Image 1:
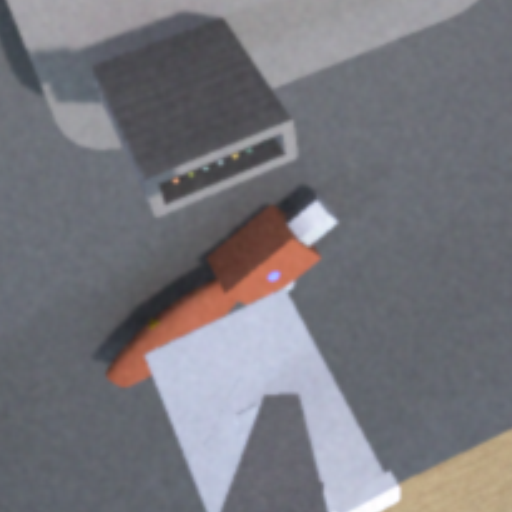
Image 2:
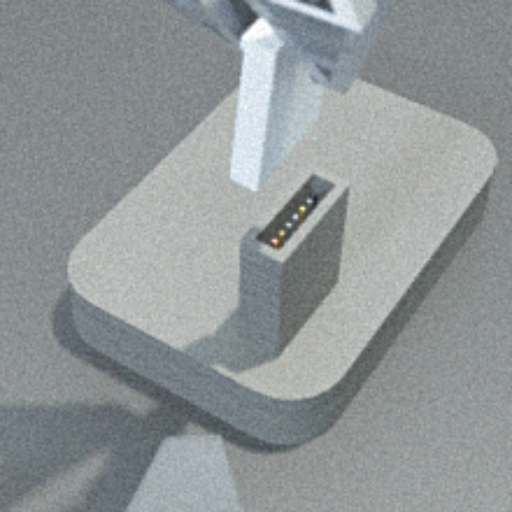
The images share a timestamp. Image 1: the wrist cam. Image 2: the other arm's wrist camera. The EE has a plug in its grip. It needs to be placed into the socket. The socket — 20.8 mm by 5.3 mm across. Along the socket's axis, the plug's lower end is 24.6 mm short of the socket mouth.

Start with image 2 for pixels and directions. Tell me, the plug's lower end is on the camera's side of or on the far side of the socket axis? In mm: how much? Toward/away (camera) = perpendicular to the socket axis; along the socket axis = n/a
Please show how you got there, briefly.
Image 2: leading end at [274, 149], socket at [296, 211]
Image 1: leading end at [217, 327], socket at [224, 168]
Let g be the gap along the axis, d the offset away from image 2's camera, and s the offset to the right in image 2
s ≈ -4.5 mm
In image 2 it looks 9.9 mm out along the axis: 0.7 g + 0.71 d + 0.01 s = 9.9
In image 1 it looks 18.4 mm out along the axis: 0.78 g - 0.19 d + 0.6 s = 18.4
Solving: g = 24.6 mm, d = -10.2 mm
Answer: 10.2 mm to the camera's side
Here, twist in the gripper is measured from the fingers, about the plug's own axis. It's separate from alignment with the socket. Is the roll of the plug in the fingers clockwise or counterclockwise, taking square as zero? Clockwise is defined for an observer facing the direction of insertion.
Counterclockwise
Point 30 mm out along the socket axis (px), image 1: [309, 319]
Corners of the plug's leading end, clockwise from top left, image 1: [143, 353], [283, 286], [286, 303], [151, 368]
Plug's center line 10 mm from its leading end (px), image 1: [247, 391]
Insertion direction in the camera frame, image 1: [-0.43, -0.62, 0.66]
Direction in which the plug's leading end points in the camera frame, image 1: [-0.43, -0.67, 0.60]
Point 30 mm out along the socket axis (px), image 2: [306, 85]
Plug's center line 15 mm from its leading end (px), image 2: [284, 81]
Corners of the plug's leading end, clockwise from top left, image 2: [292, 108], [317, 120], [256, 192], [229, 179]
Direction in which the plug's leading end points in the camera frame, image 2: [-0.08, 0.67, 0.74]
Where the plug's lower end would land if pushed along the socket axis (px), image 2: [268, 250]
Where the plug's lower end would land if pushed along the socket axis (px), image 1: [157, 201]
